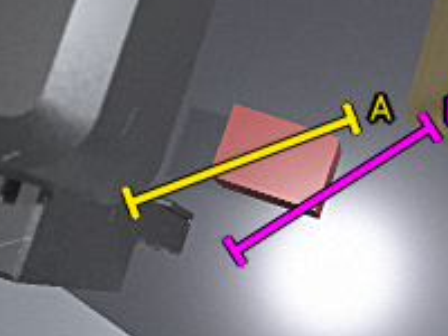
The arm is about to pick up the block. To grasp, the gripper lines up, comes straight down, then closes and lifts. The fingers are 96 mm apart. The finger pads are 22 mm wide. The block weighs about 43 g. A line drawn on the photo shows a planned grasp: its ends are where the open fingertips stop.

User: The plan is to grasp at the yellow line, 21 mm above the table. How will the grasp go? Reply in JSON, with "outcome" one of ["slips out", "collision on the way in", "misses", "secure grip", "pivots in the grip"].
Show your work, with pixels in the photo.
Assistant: Open fingertips: [130, 202] and [351, 119]
Way in: clear.
The fingers overlap it by 15 mm from their tips.
Width at the pads: 52 mm
Once gripped, the pads press on it head-on.
Weight: about 43 g
Center of mass: [278, 163], 6 mm horizontally from the middle of where it's gripped
The pads can hold that.
Answer: {"outcome": "secure grip"}
